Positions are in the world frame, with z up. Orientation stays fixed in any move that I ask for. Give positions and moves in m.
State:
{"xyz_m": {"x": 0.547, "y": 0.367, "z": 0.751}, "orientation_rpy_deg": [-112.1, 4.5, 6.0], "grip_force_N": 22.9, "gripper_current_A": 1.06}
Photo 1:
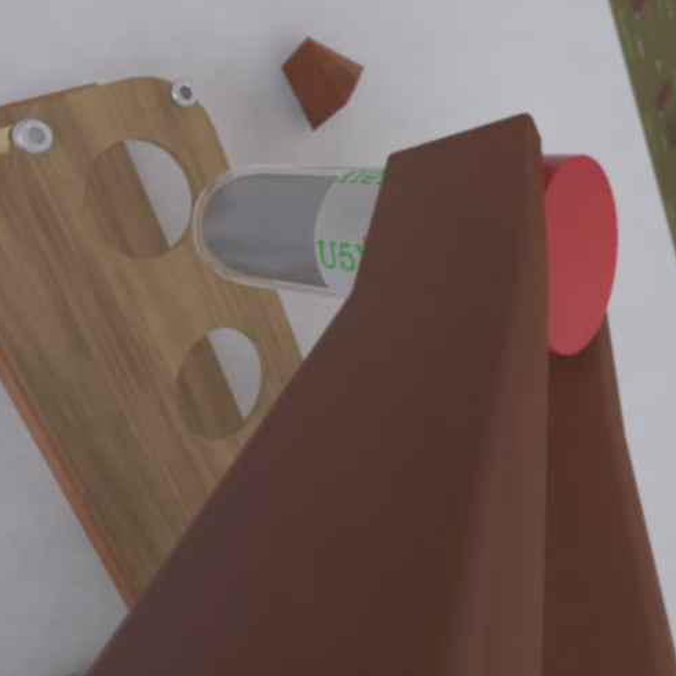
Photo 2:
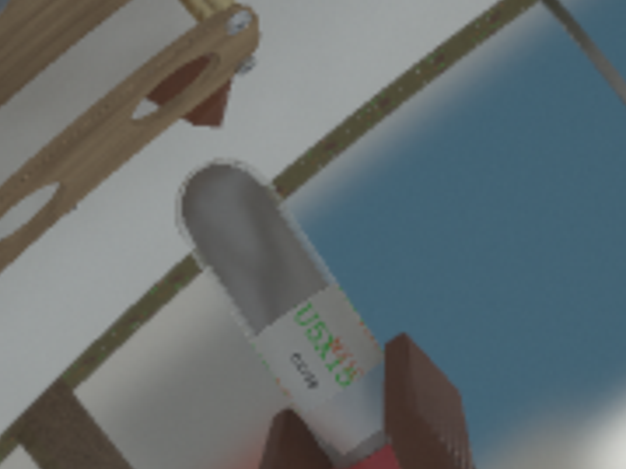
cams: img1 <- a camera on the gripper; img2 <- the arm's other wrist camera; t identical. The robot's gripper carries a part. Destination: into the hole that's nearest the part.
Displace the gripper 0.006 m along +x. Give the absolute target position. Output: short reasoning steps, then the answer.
Now at {"x": 0.547, "y": 0.367, "z": 0.751}
Move by {"x": 0.006, "y": 0.000, "z": 0.000}
x: 0.547 + 0.006 = 0.553
y: 0.367 + 0.000 = 0.367
z: 0.751 + 0.000 = 0.751
So: {"x": 0.553, "y": 0.367, "z": 0.751}
